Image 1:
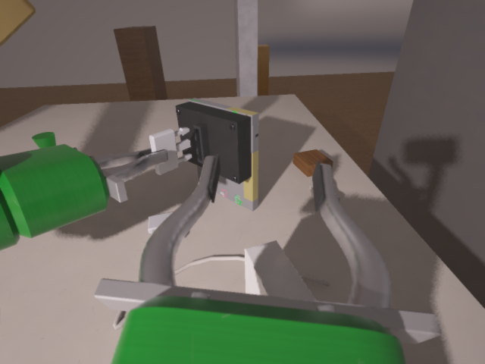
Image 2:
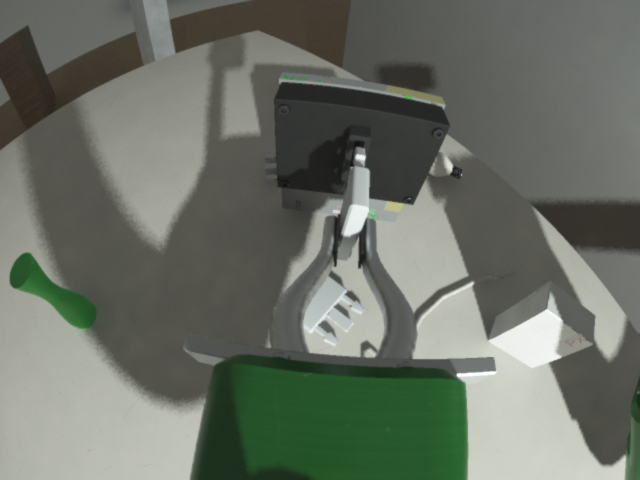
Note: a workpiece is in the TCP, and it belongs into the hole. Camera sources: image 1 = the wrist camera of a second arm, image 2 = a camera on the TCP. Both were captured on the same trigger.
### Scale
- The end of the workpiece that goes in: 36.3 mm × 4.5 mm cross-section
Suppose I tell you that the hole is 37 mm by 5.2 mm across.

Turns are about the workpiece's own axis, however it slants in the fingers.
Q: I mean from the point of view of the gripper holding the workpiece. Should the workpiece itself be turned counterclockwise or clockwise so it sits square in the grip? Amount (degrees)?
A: 7° counterclockwise
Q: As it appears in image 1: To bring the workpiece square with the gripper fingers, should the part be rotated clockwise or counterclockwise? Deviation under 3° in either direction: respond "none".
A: Counterclockwise
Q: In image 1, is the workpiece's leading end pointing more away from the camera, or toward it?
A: Away
